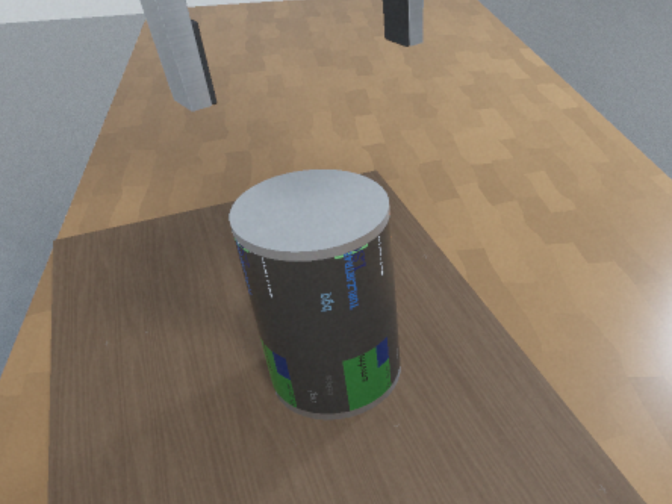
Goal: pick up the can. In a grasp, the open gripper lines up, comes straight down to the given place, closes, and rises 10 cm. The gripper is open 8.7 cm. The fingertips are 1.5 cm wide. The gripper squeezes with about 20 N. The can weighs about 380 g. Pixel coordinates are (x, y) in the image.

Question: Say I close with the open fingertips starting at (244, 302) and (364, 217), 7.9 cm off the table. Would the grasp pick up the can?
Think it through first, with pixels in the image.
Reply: Way in: clear.
The fingers overlap it by 3.1 cm from their tips.
Width at the pads: 7.3 cm
Once gripped, the pads press on it head-on.
Weight: about 380 g
Center of mass: (325, 297), 0.6 cm horizontally from the middle of where it's gripped
The pads can hold that.
Answer: Yes.
